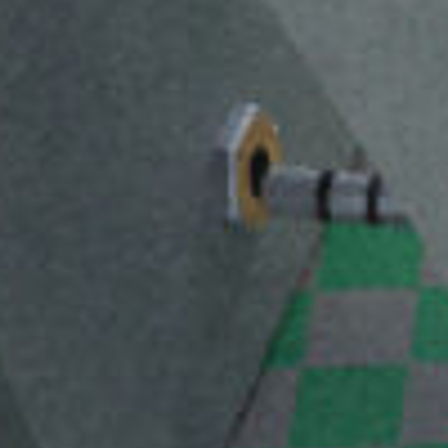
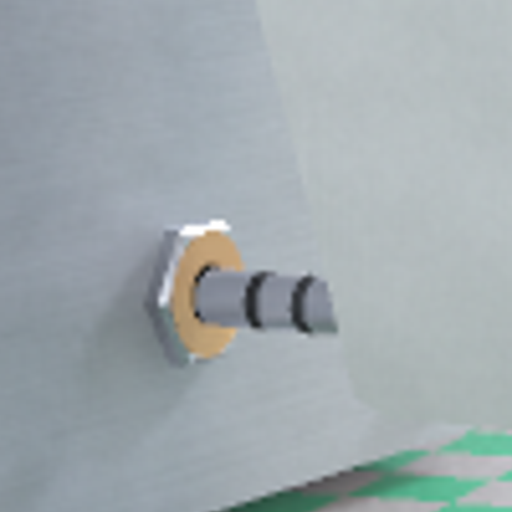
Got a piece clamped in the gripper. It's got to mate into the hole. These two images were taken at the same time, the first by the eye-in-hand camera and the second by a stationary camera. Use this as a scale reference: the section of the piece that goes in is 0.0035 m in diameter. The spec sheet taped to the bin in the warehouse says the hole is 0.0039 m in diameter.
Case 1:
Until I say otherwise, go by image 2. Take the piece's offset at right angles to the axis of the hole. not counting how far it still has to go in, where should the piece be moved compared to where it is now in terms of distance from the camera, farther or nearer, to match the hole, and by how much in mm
farther, 1.9 mm
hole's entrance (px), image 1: (259, 172)
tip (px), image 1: (266, 190)
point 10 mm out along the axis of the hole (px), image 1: (396, 185)
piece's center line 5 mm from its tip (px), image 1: (335, 197)
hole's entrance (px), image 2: (209, 294)
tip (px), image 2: (206, 296)
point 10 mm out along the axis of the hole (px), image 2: (339, 304)
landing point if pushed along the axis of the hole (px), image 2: (191, 295)
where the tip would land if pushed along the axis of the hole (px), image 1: (249, 188)
